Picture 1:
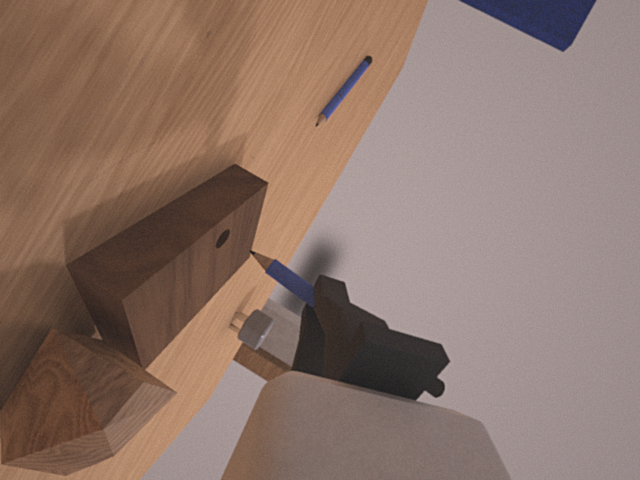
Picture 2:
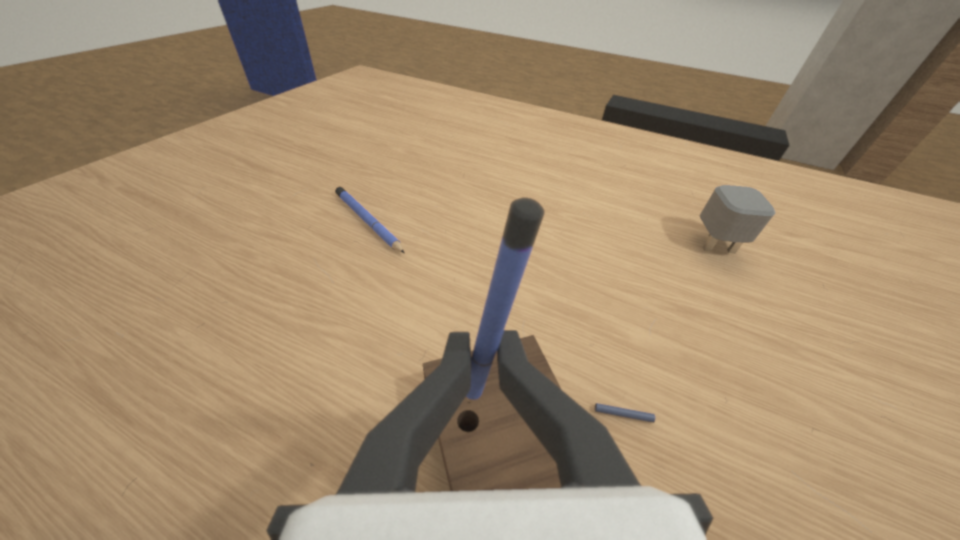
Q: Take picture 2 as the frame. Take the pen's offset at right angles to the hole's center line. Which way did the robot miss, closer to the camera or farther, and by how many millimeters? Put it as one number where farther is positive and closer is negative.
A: +3.1 mm
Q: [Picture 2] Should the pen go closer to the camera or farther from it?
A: Closer
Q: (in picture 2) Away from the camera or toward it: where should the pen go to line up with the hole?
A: Toward it
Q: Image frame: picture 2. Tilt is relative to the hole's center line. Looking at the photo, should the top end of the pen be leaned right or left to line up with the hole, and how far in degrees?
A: Left, 6°
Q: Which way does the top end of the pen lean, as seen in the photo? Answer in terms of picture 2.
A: Right
